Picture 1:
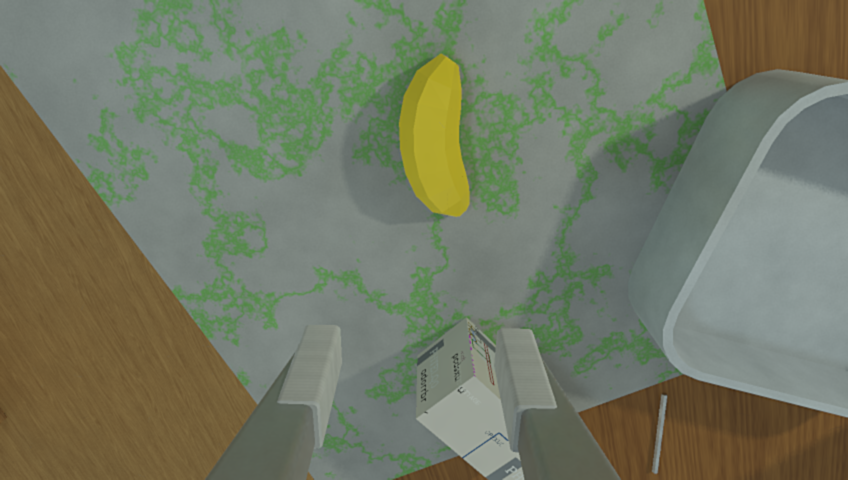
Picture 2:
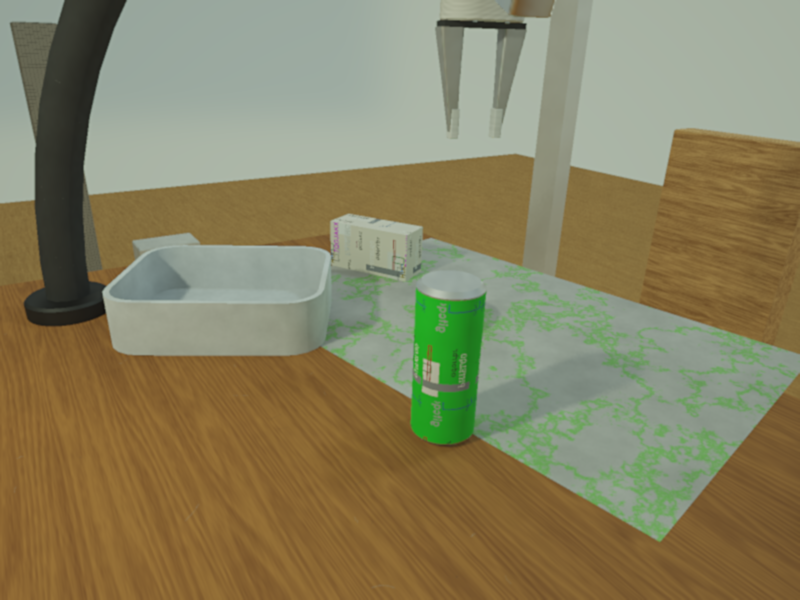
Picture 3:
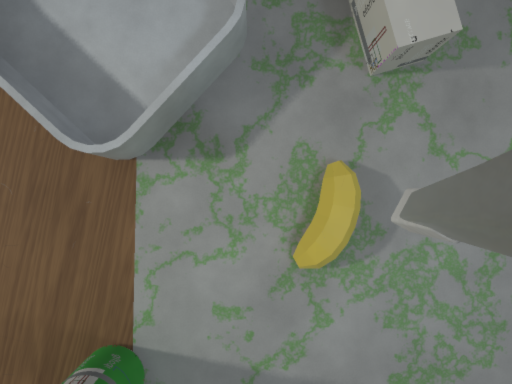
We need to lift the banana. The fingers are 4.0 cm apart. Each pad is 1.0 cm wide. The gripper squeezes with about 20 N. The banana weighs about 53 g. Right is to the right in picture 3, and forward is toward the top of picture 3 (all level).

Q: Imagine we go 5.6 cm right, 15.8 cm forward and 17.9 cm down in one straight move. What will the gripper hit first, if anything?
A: The box
